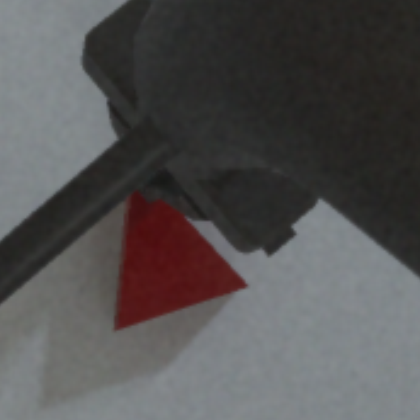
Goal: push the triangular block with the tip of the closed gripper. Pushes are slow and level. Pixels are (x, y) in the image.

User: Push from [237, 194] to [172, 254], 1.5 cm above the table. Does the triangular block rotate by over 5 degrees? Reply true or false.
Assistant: false
